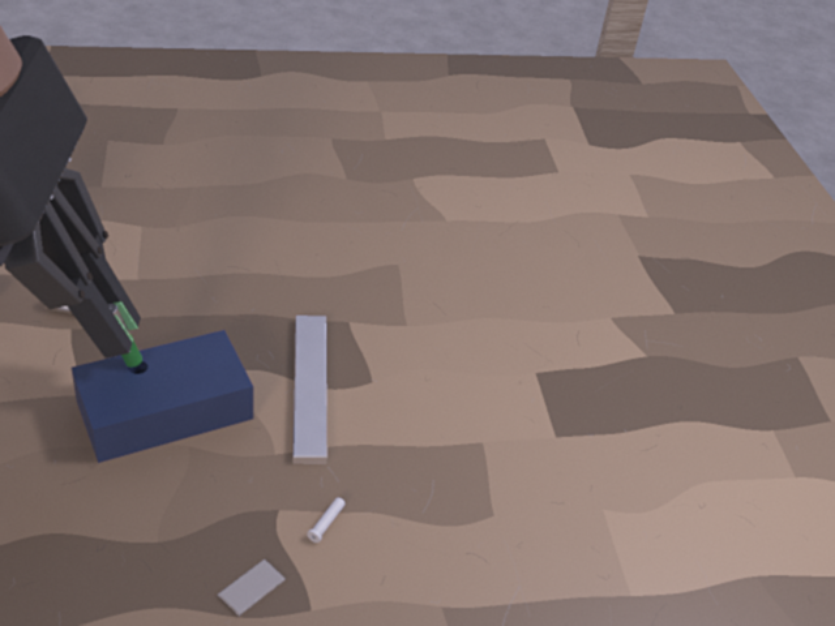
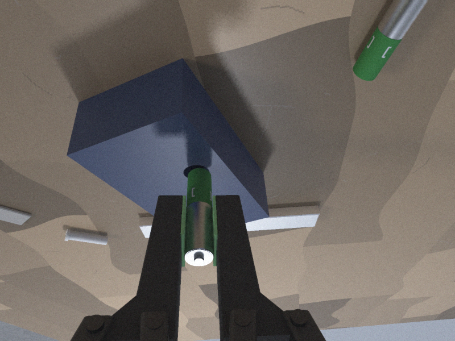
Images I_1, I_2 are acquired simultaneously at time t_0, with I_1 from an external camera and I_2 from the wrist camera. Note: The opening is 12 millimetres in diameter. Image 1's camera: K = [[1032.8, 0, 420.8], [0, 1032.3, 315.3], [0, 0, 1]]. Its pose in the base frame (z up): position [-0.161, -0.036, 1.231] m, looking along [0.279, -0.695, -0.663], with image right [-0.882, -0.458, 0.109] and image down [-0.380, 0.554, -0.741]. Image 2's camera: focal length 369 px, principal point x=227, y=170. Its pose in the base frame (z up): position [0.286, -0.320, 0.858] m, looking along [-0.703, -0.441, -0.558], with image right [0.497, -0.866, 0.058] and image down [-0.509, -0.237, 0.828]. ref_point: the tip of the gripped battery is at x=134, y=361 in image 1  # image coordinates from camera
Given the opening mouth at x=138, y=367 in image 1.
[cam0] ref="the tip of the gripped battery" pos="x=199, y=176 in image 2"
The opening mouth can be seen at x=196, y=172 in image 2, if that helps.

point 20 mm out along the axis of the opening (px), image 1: x=135, y=344
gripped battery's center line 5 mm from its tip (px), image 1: x=131, y=355
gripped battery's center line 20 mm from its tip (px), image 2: x=199, y=209
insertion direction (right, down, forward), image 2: [-0.06, -0.83, 0.56]
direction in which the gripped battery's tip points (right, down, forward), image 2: [-0.05, -0.65, 0.76]
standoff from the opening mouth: 3.7 mm
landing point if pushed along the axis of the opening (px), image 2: x=199, y=169
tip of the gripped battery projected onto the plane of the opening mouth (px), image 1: x=134, y=365
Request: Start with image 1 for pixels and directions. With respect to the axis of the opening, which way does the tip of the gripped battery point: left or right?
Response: right
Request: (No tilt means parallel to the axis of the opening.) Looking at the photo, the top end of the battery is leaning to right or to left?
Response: left
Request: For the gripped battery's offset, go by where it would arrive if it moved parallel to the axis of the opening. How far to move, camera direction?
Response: 2.0 mm toward the camera.
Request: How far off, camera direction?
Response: 2.0 mm too far from the camera.
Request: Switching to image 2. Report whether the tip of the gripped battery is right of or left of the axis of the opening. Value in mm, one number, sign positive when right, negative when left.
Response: 1.4
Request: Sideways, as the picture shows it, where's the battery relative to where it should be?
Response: Too far right
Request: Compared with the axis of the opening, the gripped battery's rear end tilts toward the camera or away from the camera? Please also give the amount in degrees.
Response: toward, 16°
